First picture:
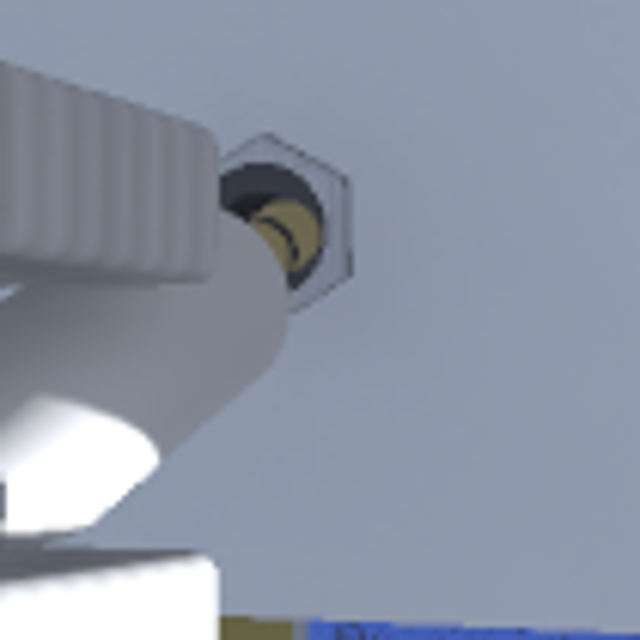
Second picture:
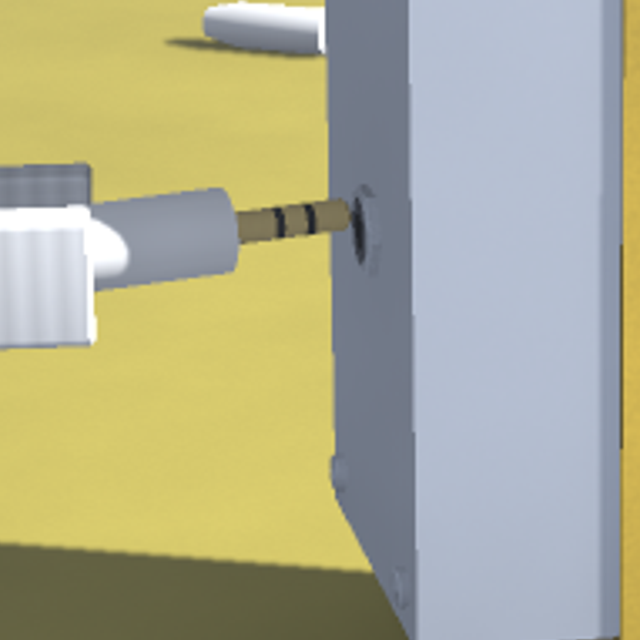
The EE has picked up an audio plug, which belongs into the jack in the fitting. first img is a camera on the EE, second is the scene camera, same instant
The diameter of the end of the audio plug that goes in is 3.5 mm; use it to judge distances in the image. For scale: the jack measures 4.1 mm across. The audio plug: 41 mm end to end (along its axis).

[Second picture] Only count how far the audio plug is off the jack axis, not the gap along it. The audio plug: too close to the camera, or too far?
Too close
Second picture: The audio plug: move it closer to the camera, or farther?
Farther
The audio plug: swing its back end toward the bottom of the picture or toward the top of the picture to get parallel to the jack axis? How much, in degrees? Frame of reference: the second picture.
Up, 3°
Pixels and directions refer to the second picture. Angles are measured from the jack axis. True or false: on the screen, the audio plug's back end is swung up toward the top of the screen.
False
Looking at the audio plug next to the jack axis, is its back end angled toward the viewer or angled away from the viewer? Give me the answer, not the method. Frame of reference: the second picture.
Toward
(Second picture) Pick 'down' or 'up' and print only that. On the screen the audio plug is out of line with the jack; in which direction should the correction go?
down
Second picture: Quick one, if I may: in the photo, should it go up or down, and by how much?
Down, 2.0 mm
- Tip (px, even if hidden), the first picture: (290, 232)
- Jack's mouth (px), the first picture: (259, 231)
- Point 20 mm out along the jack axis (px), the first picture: (109, 252)
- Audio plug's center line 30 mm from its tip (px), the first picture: (55, 401)
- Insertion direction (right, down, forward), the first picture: [0.42, -0.11, 0.90]
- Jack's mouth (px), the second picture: (359, 231)
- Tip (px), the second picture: (347, 213)
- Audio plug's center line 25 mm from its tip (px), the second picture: (125, 243)
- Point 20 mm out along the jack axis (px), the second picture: (175, 244)
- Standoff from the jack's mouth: 1.3 mm
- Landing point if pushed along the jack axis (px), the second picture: (358, 212)
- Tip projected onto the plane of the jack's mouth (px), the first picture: (298, 230)
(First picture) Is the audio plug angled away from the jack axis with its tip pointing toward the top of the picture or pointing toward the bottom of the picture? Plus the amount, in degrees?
Up, 10°
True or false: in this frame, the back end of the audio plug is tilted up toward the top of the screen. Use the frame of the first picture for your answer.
False
